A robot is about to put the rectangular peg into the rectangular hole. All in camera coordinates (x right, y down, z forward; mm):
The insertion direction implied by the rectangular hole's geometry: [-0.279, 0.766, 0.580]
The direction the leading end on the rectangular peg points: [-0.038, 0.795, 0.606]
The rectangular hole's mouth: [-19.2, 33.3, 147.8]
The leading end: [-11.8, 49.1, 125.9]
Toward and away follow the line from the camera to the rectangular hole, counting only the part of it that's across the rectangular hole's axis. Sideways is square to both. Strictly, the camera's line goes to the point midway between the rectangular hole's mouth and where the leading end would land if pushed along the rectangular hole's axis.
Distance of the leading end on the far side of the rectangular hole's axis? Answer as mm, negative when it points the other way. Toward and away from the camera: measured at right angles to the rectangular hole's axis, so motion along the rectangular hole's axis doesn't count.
-25.0

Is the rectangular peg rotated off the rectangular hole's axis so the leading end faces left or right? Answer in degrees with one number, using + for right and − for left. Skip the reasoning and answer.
+14

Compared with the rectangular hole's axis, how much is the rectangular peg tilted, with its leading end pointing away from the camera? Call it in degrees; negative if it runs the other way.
+3

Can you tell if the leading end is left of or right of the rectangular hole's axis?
right
